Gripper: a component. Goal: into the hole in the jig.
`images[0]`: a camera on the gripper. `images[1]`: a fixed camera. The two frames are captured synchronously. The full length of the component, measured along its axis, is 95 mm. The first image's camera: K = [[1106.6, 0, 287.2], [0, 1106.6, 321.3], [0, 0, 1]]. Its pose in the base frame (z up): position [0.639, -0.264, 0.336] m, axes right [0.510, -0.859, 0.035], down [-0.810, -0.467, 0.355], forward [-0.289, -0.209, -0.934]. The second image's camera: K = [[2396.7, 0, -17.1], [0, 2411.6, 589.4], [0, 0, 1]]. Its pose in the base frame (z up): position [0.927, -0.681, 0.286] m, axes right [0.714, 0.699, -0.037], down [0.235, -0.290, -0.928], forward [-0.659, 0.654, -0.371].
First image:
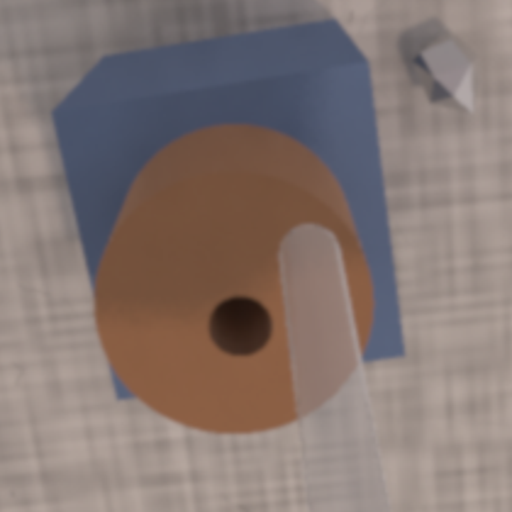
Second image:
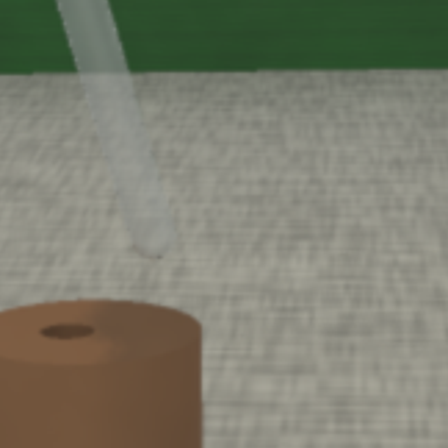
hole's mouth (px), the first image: x=240, y=326
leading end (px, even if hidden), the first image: x=307, y=239
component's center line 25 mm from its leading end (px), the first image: x=321, y=330
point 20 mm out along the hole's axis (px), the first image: x=239, y=368
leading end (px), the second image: x=159, y=257
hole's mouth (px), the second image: x=67, y=331
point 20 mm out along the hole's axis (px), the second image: x=65, y=243
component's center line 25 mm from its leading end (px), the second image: x=125, y=145
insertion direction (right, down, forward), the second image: [0.04, 0.93, 0.37]
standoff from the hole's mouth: 20 mm
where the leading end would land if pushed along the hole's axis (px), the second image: x=160, y=348
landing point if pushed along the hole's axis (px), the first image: x=301, y=207
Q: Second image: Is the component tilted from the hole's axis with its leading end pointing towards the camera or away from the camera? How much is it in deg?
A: 1° towards
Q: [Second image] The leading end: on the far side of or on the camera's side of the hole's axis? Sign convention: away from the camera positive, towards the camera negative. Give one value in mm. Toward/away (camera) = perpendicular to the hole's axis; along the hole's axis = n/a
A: -16
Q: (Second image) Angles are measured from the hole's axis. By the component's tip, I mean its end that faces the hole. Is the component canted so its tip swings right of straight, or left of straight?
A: Right
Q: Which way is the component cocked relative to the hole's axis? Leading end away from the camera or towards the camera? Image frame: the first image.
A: towards
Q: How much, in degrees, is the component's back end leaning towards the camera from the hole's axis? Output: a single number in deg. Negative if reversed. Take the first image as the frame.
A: -16
